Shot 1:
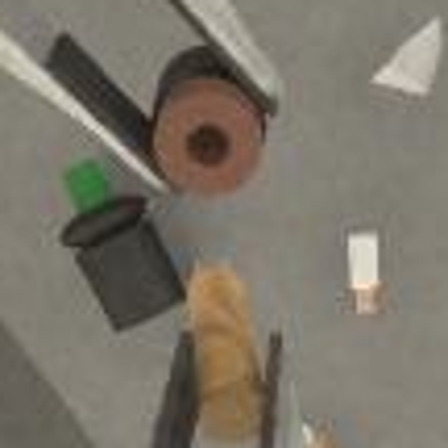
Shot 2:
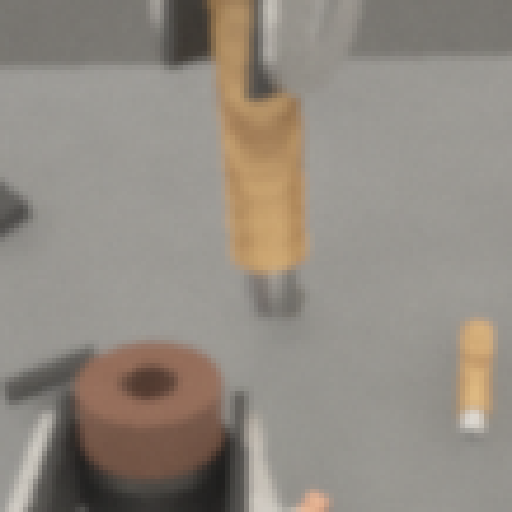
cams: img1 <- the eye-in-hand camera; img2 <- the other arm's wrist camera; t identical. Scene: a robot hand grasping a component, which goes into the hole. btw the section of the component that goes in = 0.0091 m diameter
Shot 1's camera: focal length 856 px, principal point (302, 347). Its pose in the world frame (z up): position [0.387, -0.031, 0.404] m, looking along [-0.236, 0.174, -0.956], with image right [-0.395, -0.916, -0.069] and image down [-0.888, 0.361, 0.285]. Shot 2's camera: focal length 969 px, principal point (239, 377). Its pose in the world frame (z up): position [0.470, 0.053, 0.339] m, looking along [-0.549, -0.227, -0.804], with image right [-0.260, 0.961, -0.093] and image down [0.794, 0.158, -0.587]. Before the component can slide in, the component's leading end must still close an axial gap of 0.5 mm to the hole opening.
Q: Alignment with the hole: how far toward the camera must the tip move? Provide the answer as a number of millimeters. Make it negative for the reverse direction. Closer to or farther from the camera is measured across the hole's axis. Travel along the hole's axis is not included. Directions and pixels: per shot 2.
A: +22
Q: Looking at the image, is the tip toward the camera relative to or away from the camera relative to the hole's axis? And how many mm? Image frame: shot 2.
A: Away, 22 mm
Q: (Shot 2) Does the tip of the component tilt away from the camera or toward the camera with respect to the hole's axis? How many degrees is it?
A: Toward, 3 degrees
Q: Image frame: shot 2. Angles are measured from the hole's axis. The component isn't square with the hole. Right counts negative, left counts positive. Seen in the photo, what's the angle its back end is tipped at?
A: 4°
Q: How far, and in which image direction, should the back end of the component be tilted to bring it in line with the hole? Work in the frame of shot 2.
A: 4° to the right
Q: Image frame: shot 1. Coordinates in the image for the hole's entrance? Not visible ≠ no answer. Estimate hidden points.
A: (208, 146)
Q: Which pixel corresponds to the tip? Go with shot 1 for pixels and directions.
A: (212, 272)
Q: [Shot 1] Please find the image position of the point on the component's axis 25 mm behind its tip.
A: (220, 330)
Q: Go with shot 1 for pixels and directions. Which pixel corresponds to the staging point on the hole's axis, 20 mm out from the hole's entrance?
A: (205, 184)
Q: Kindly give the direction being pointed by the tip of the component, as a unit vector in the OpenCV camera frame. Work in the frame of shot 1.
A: [-0.16, -0.56, 0.81]
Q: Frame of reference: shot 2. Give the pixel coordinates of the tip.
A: (272, 304)
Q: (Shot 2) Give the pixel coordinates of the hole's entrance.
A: (149, 381)
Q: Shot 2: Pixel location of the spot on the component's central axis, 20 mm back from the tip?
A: (265, 199)
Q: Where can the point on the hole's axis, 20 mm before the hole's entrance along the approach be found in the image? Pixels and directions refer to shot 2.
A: (142, 271)
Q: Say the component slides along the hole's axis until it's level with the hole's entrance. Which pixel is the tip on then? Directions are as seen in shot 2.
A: (272, 307)
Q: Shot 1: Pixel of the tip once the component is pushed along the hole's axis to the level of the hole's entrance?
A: (212, 271)
